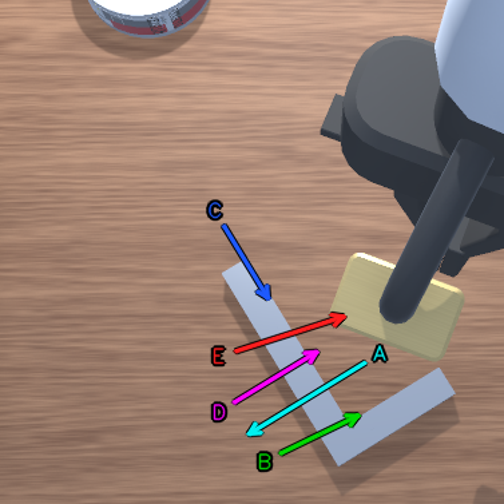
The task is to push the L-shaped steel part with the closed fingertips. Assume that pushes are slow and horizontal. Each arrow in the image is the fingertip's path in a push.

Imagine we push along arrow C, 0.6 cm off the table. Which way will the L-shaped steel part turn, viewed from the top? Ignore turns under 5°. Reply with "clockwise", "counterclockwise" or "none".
none
